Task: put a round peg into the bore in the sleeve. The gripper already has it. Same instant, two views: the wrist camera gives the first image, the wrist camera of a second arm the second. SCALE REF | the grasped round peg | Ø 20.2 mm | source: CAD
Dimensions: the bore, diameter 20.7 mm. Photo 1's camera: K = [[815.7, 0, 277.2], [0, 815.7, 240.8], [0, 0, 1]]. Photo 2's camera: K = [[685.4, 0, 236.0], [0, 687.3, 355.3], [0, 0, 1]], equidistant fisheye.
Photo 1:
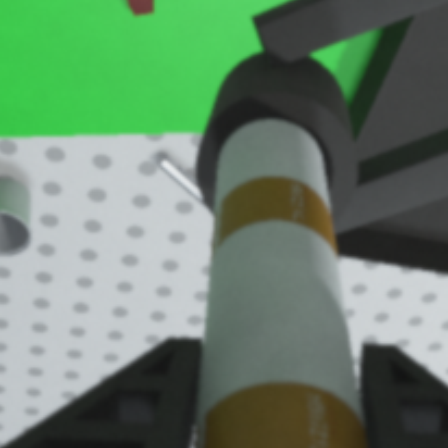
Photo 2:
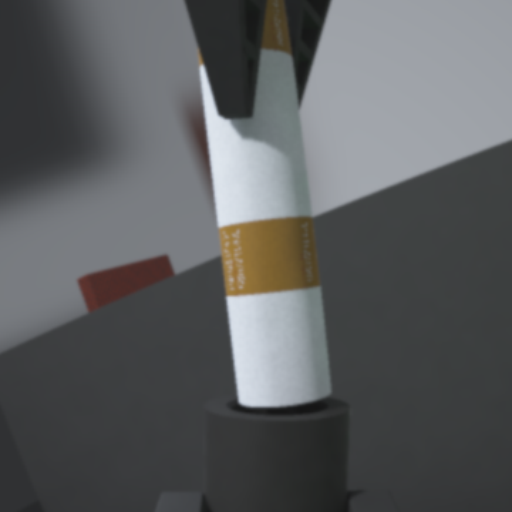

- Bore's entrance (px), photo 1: (276, 172)
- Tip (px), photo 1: (270, 168)
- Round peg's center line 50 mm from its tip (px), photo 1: (276, 326)
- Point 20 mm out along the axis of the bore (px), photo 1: (273, 212)
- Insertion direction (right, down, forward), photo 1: [0.02, -0.43, 0.90]
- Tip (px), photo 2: (285, 396)
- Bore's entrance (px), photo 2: (277, 405)
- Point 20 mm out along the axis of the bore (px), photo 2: (277, 313)
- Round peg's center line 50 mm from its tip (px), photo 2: (258, 166)
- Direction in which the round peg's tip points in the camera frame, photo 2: [0.12, 0.99, 0.12]
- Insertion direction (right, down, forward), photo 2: [0.00, 0.99, 0.12]
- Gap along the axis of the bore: 1.9 mm
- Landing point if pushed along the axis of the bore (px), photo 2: (285, 404)
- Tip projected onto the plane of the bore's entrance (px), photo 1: (270, 164)

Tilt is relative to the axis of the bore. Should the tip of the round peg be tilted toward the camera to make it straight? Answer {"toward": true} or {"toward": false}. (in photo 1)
{"toward": false}

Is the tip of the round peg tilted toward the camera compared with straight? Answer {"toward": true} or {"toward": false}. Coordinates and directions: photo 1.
{"toward": true}

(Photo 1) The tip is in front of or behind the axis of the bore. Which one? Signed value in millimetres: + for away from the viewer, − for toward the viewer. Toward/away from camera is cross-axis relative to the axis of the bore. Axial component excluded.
-1.4

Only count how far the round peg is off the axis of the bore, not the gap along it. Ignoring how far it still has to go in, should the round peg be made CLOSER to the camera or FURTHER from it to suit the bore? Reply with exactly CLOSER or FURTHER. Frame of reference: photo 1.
FURTHER

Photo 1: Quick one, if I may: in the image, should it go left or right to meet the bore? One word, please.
right

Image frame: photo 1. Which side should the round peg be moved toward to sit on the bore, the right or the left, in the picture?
right

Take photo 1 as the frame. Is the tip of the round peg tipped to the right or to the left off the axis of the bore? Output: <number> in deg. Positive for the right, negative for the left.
-3

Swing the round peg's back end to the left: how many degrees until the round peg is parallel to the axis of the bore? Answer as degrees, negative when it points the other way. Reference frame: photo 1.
+3

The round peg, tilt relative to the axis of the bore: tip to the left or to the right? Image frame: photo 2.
Right

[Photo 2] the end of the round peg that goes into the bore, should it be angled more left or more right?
left
